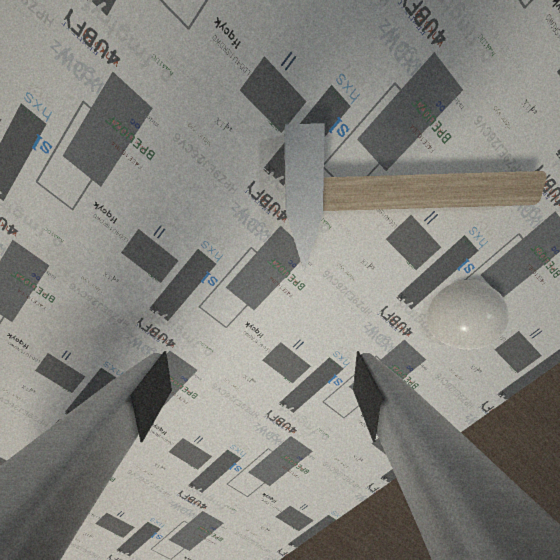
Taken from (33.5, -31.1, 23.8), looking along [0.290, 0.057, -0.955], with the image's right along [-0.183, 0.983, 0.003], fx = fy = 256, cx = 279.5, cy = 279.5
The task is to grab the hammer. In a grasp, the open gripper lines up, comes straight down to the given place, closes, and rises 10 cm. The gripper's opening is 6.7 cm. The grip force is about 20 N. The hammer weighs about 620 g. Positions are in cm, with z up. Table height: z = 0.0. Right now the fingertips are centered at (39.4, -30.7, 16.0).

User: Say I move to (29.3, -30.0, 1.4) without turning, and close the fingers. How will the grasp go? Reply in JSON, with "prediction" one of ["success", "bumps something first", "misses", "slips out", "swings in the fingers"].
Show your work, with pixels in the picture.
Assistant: Open fingertips: (260, 148) and (345, 148)
Their height above the table: 1.4 cm
Way in: clear.
The fingers overlap it by 1.5 cm from their tips.
Width at the pads: 2.8 cm
Once gripped, the pads press on it head-on.
Weight: about 620 g
Center of mass: (314, 190), 3.4 cm horizontally from the middle of where it's gripped
The pads can hold that.
Answer: {"prediction": "success"}

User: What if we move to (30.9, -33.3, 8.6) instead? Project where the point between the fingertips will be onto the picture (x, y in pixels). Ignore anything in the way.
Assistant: (247, 142)

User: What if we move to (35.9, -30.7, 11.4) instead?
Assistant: (279, 252)

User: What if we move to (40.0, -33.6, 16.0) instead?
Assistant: (179, 372)

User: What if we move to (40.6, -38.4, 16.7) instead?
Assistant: (22, 378)

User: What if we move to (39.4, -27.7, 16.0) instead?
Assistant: (342, 383)

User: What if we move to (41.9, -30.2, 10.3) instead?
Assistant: (269, 346)

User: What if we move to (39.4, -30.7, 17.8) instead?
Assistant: (258, 411)

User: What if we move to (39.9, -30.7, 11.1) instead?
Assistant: (266, 321)
